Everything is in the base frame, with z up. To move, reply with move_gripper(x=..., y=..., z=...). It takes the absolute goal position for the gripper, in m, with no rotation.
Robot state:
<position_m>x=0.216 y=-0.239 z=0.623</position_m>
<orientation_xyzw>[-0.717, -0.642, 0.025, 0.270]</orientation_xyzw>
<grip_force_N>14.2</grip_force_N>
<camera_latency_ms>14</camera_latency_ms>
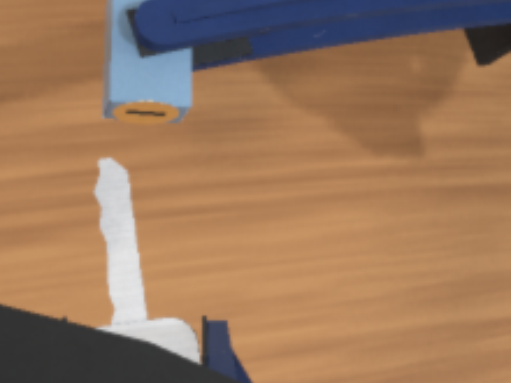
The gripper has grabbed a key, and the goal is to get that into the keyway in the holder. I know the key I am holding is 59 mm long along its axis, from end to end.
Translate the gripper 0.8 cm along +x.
move_gripper(x=0.224, y=-0.239, z=0.623)
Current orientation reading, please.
[-0.717, -0.642, 0.025, 0.270]
